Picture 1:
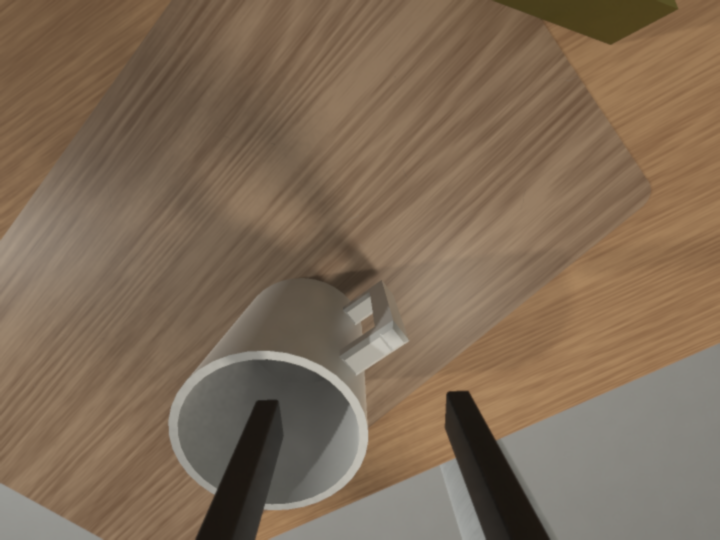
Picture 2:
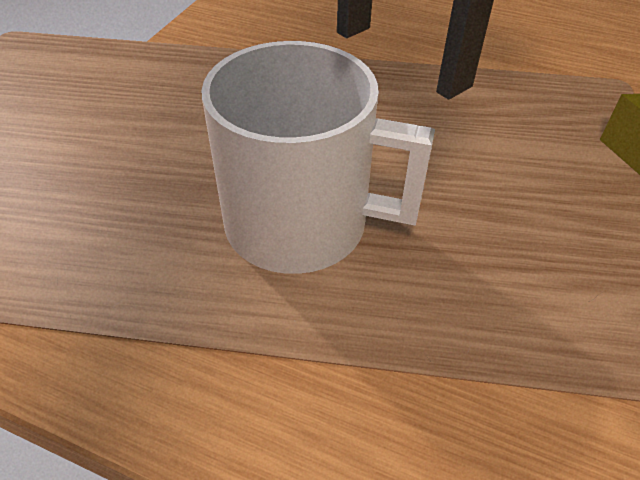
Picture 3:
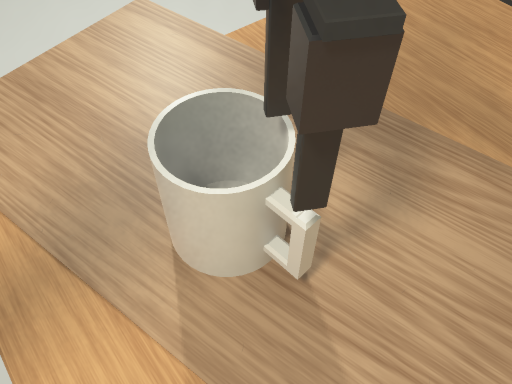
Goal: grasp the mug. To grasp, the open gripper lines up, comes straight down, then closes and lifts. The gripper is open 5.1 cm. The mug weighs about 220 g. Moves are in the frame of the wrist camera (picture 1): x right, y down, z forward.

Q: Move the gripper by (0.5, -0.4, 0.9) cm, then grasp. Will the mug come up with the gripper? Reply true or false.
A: false

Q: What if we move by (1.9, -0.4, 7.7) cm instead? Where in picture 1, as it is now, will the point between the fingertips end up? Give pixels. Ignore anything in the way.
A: (394, 341)

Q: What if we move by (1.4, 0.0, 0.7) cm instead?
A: (405, 403)

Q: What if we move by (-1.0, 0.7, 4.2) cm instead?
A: (339, 385)

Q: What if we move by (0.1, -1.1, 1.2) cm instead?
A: (365, 365)

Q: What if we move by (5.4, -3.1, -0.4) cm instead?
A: (543, 316)

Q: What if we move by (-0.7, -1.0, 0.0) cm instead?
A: (340, 380)

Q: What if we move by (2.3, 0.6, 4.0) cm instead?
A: (413, 384)

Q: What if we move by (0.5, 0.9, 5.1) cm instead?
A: (371, 381)
